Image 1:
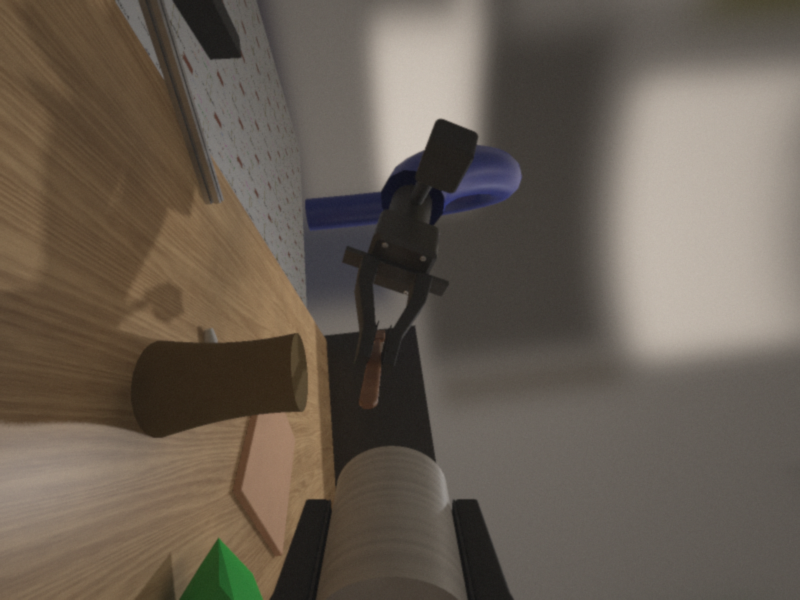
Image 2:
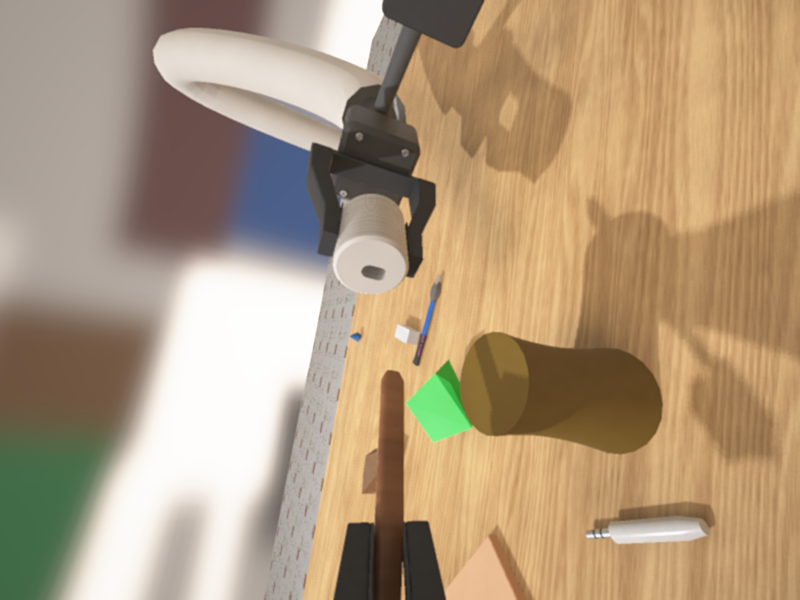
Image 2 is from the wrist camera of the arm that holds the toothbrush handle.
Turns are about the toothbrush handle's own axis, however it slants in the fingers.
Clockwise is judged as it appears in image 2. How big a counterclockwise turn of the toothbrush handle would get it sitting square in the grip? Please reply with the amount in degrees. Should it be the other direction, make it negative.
20.4
